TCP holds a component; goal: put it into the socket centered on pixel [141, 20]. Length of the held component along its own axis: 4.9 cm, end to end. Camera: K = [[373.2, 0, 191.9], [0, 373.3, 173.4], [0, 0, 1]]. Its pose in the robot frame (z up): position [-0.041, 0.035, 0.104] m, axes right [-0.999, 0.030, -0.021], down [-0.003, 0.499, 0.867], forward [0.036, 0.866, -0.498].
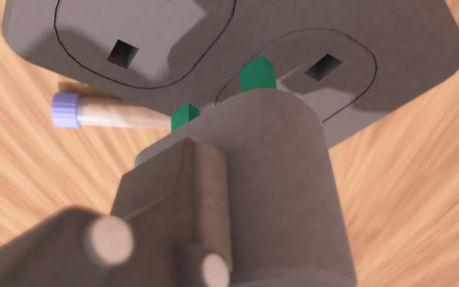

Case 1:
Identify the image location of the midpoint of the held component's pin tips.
(217, 89)

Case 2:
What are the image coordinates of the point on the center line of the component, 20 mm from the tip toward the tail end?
(222, 162)

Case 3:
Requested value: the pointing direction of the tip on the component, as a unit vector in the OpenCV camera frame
[-0.01, -0.88, 0.48]

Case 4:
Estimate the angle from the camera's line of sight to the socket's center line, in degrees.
39

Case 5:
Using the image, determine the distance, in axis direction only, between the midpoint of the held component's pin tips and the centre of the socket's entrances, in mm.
6

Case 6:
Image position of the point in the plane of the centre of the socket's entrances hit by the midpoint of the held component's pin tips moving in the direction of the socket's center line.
(217, 71)

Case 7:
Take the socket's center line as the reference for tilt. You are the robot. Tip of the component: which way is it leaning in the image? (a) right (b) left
b

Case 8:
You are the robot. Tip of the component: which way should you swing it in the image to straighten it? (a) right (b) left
a

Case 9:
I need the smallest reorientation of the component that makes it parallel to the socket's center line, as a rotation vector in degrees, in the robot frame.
[1, 2, 0]

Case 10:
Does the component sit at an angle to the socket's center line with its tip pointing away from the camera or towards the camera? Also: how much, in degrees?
1° towards

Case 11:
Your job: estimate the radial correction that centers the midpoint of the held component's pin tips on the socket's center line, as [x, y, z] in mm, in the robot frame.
[16.6, -14.8, 0.0]

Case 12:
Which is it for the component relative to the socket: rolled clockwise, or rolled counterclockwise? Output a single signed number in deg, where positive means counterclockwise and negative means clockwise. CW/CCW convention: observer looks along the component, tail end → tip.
-15

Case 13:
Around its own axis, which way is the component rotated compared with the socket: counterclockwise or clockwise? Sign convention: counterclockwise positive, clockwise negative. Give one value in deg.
-15

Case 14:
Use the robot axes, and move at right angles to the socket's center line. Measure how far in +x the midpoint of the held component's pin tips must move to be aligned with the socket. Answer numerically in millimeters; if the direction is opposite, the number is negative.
17

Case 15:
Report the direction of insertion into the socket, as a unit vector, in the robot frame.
[0.00, 0.00, -1.00]

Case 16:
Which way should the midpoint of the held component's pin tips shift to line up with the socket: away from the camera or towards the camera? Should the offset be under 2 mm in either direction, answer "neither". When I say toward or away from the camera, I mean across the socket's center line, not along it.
Towards

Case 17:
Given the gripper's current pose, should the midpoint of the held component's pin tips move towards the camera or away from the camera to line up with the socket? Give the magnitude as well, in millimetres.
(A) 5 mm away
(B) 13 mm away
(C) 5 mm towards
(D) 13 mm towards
D
